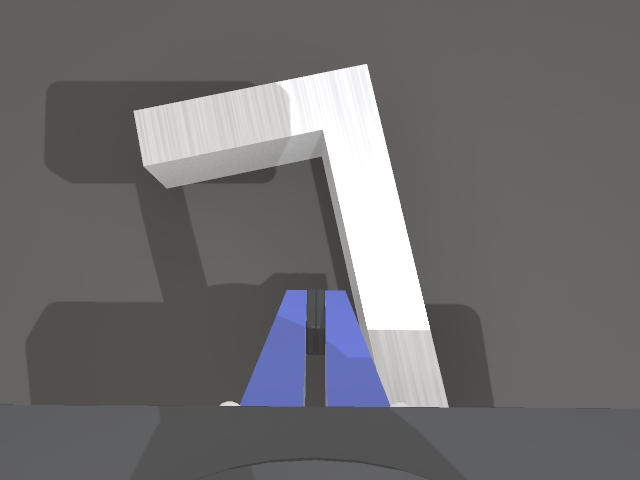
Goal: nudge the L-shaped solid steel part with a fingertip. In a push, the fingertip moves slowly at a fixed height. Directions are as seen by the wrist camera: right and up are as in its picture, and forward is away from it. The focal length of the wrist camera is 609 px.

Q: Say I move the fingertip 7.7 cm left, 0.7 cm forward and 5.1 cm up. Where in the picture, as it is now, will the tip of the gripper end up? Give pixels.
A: (61, 131)

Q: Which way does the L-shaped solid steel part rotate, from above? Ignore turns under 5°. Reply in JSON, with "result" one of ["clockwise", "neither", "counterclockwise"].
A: {"result": "neither"}
